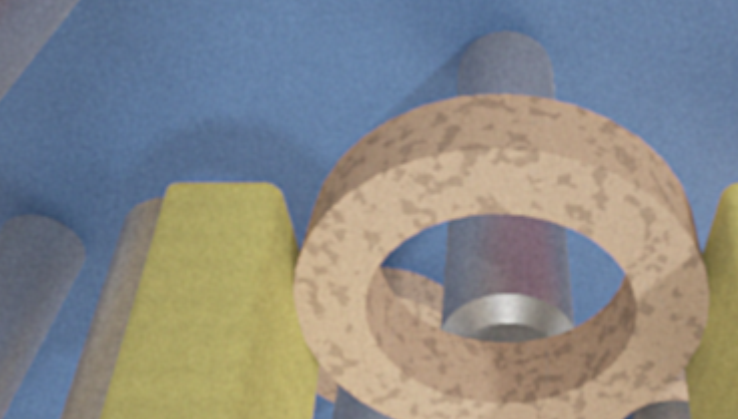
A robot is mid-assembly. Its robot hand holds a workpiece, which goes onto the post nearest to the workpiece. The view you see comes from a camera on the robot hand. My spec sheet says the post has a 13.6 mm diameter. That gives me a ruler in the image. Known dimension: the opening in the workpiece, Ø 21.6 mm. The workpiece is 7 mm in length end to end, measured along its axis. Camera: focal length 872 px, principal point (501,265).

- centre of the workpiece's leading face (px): (502,257)
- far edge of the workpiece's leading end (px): (503,381)
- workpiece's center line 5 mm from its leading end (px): (501,299)
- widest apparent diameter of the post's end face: 99 px
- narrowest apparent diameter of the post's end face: 66 px
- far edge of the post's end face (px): (507,388)
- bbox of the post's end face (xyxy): [457, 322, 557, 388]
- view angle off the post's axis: 49 deg
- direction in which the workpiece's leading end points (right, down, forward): [0.02, -0.68, 0.74]
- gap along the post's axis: 1.7 mm
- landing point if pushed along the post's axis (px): (502,244)
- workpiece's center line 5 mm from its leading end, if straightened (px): (502,299)

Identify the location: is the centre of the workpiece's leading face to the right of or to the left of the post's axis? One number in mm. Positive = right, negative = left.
-0.4

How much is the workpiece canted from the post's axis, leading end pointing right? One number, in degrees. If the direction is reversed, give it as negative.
1

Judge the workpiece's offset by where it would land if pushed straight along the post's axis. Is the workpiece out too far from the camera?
No

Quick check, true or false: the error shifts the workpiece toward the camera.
True
